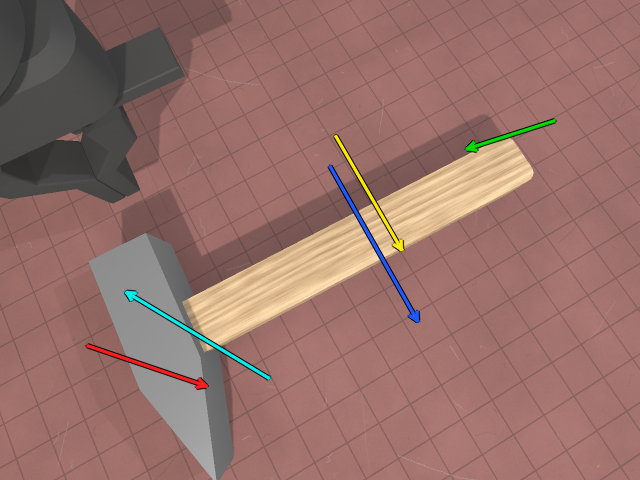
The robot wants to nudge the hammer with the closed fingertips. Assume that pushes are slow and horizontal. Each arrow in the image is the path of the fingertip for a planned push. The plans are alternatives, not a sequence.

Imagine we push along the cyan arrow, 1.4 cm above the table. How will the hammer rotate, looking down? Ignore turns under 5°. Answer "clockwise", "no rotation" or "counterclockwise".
no rotation

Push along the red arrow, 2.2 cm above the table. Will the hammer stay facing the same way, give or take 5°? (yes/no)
no
